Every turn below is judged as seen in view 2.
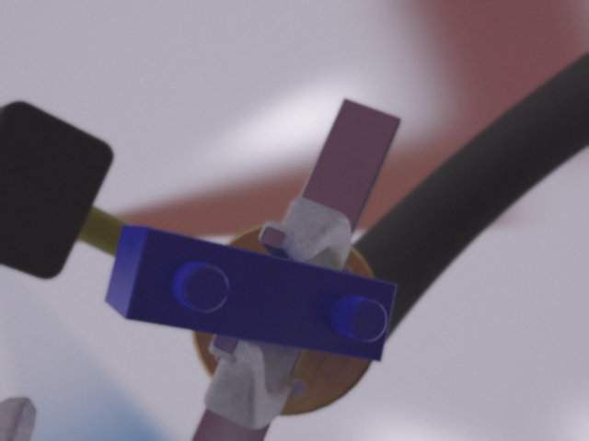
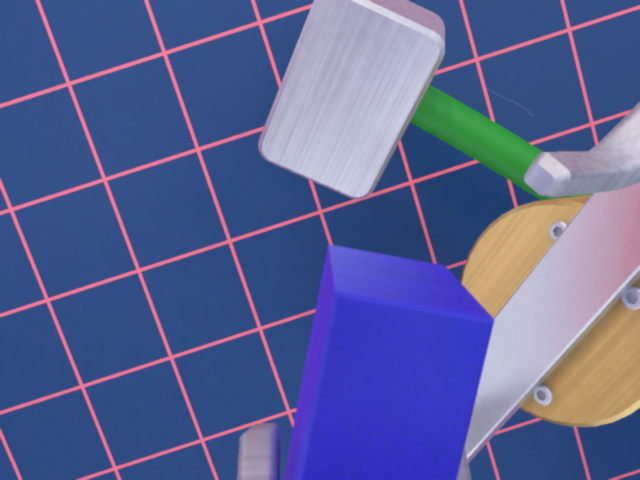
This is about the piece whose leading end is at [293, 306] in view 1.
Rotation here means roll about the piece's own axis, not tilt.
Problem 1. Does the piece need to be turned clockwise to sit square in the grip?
No
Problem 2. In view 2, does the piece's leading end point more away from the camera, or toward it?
Away
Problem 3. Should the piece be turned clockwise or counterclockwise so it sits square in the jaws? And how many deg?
Counterclockwise, 13°
